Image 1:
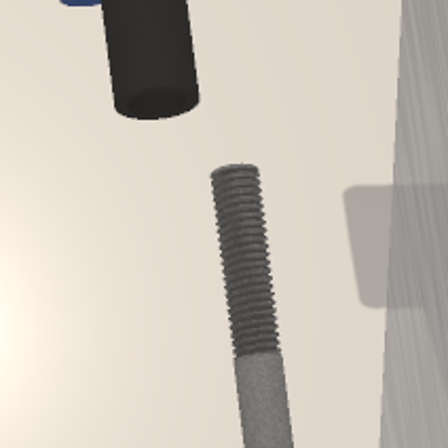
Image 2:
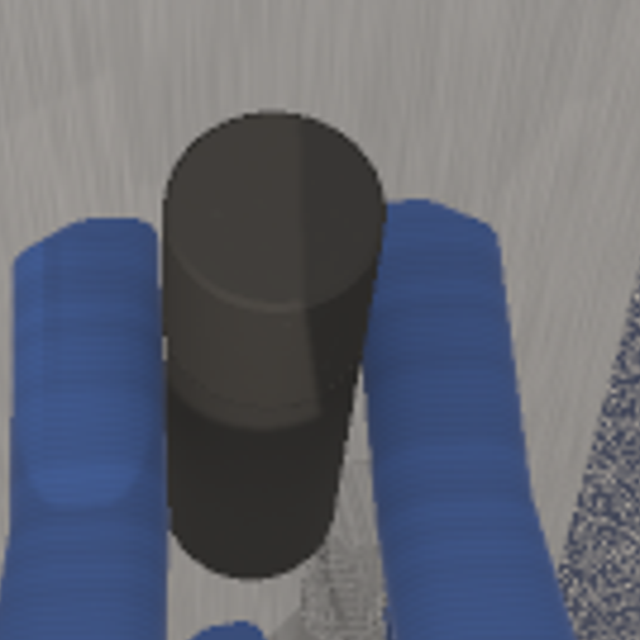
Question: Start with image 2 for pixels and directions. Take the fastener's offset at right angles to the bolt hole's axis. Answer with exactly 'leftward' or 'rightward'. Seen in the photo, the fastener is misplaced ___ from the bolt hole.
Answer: rightward

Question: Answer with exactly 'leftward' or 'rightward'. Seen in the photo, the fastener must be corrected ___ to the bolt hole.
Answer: leftward

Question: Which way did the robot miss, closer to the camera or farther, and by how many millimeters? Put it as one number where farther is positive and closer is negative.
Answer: +4 mm
